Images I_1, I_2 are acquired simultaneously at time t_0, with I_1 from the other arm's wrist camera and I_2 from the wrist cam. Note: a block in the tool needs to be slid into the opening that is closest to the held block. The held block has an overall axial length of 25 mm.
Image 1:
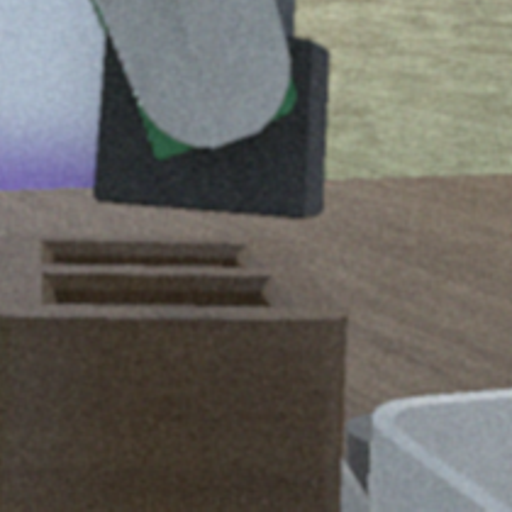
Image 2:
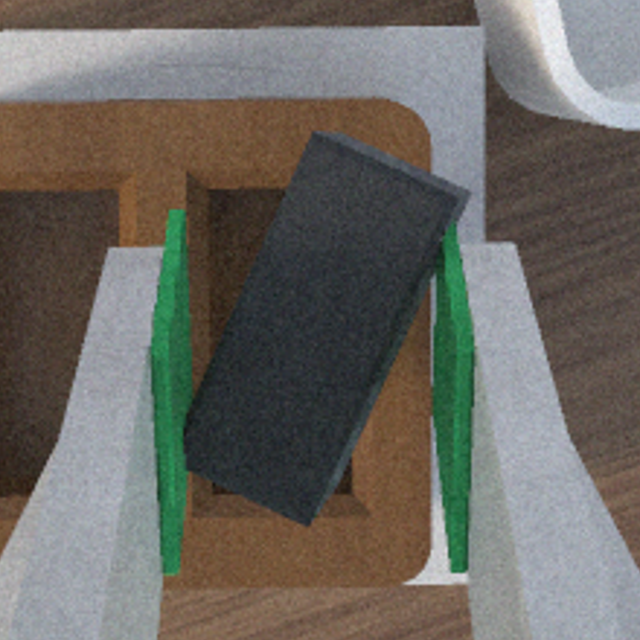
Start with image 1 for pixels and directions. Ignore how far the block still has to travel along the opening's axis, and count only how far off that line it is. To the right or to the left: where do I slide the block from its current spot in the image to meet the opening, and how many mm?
To the left, 6.0 mm
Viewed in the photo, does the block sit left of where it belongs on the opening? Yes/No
No
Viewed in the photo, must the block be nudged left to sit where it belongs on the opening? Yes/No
Yes
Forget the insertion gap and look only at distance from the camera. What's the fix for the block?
Move it away from the camera.
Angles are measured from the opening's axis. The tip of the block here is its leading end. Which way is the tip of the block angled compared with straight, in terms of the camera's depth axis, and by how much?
Toward the camera, 7°
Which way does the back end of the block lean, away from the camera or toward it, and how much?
Away from the camera, 7 degrees.
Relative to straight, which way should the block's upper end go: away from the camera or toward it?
Its upper end should go toward the camera.
